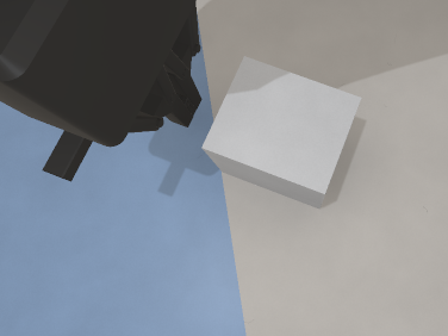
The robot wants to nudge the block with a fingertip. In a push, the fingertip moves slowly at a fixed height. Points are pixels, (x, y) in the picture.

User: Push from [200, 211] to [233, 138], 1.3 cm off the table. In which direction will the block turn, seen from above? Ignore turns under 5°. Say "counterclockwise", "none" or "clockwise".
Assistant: clockwise

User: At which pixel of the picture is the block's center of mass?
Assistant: [285, 138]
